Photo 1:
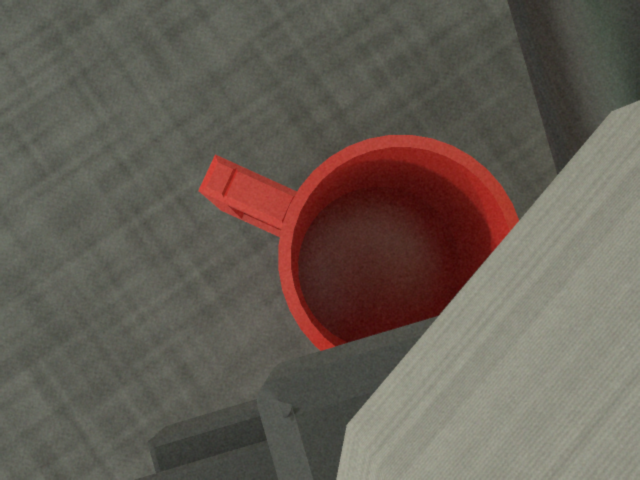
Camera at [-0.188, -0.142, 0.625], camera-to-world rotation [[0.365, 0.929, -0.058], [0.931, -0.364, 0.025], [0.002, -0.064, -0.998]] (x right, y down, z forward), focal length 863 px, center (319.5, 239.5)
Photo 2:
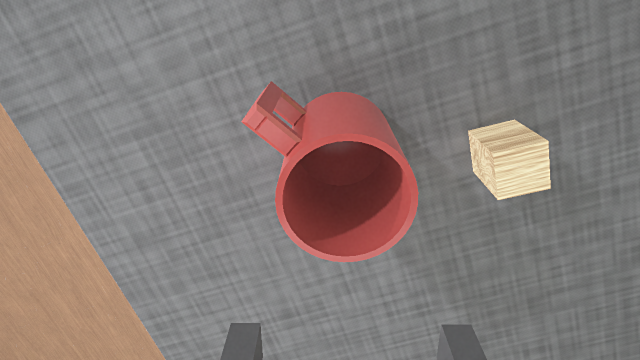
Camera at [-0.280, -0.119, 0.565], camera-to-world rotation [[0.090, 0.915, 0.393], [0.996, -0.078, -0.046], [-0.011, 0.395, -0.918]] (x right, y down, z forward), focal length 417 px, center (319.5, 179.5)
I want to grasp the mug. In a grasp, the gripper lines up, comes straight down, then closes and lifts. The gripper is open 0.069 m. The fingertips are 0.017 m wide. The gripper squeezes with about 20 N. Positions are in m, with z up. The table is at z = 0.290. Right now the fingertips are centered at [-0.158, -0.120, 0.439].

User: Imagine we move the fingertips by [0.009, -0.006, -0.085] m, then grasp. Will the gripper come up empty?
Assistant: Yes.
